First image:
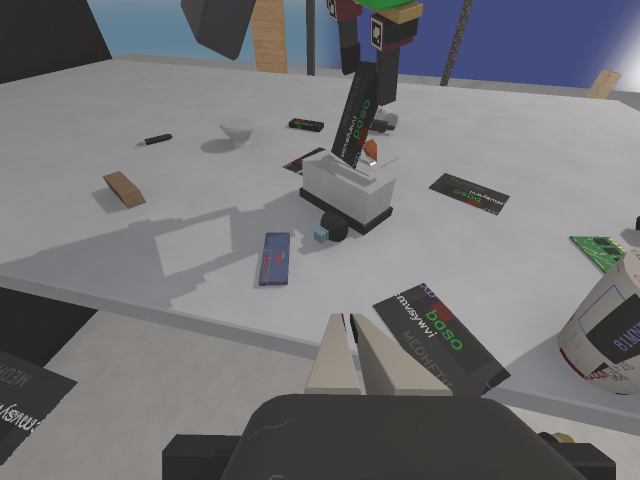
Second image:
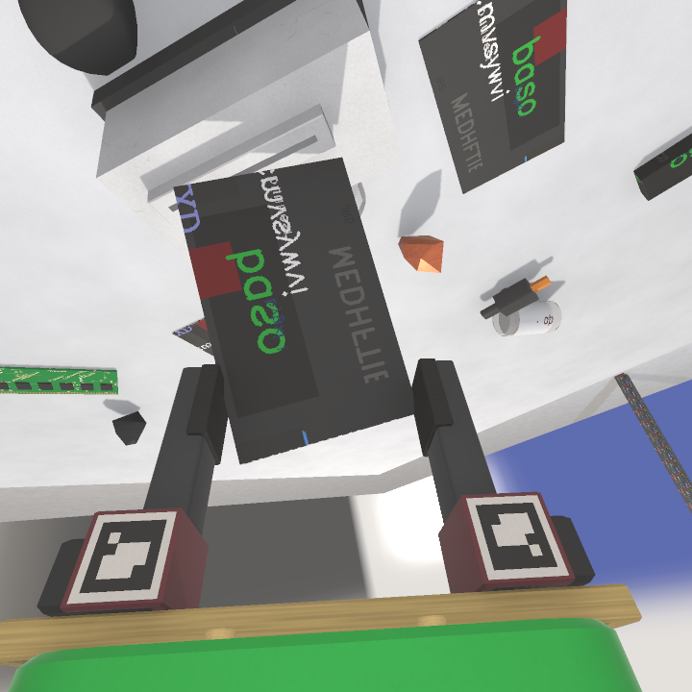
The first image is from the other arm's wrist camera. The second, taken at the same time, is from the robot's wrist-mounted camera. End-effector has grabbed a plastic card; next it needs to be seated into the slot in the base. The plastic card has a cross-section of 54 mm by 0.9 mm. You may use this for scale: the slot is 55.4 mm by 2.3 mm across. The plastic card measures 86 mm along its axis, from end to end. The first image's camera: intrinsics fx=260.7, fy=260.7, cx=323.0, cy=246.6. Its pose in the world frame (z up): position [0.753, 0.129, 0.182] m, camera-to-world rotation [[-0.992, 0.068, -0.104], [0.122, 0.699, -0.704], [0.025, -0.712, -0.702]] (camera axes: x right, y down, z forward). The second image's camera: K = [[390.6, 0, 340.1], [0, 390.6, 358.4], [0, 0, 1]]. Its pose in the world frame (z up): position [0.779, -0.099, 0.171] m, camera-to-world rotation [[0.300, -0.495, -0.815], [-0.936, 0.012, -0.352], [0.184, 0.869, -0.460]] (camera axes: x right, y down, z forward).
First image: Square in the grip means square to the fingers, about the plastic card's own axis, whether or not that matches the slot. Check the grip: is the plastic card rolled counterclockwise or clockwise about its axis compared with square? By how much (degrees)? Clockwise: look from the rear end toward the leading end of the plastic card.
Clockwise, 4°
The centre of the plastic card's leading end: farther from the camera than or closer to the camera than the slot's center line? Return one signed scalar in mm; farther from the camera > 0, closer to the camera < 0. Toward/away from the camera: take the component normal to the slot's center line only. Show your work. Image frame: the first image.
The first image: leading end at (342, 160), slot at (347, 166)
The second image: leading end at (260, 172), slot at (239, 175)
Let g be the gap along the axis, d the offset away from the first image's camera, and s the offset to the right in the first image
s ≈ -6.4 mm
In the first image it looks 5.5 mm out along the axis: 0.89 g + 0.46 d + 0.01 s = 5.5
In the second image it looks 6.5 mm across the axis (right is positive): 0.92 d - 0.39 s = 6.5
Solving: g = 4.0 mm, d = 4.4 mm
Final answer: 4.4
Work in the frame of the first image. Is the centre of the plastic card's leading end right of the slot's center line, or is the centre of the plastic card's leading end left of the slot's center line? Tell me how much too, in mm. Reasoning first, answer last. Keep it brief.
Leading end at (342, 160), slot at (347, 166)
Gap along the axis ≈ 4.0 mm
Pushed straight in, it lands at (341, 163)
Its miss has a component of 6.2 px left
Scale that way ≈ 0.97 px/mm
Offset = 6.2 / 0.97 = 6.4 mm
Final answer: Left, 6.4 mm
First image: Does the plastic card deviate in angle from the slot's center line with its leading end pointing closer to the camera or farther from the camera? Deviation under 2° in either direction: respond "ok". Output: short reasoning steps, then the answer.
If it were straight, the plastic card would be seen about 64° from end-on
It's seen about 80° from end-on
Its rear end leans 80 - 64 = 16° farther from the camera, so its leading end points closer to the camera
Final answer: Closer
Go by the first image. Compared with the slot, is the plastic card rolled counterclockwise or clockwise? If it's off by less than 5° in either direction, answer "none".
Clockwise
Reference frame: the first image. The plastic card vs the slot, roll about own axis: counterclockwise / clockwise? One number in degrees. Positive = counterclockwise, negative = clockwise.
-23
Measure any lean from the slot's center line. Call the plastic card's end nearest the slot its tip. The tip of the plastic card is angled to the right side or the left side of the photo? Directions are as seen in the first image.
It is angled to the left side.
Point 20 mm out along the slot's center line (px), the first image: (349, 147)
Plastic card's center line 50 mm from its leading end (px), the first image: (359, 107)
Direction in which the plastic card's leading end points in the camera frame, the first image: [-0.29, 0.82, 0.49]
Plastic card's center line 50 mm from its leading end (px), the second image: (301, 321)
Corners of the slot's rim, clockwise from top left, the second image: (168, 207), (314, 135), (317, 141), (173, 211)
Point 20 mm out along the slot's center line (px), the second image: (244, 218)
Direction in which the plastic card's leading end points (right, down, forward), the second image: [-0.27, -0.96, 0.12]
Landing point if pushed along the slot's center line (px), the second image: (259, 163)
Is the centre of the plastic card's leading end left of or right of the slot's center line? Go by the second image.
Right
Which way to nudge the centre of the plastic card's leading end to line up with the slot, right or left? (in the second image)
Left
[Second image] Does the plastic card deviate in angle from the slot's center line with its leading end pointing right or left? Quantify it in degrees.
Left, 7°
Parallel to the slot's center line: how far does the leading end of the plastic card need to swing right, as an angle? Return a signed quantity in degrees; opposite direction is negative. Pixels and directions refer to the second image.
7
